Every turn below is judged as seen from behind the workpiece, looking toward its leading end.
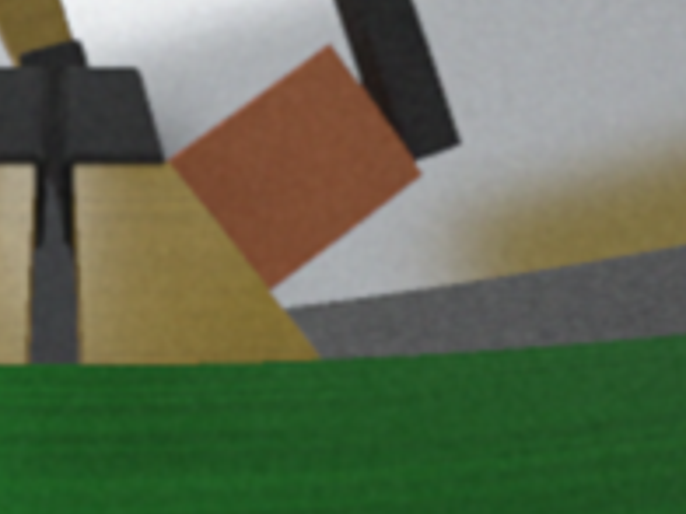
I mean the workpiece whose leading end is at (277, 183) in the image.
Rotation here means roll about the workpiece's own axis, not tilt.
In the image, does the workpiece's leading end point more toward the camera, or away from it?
Toward
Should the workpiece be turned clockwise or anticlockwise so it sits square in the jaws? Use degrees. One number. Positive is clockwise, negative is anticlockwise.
-19
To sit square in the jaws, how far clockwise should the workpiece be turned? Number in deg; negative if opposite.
-19
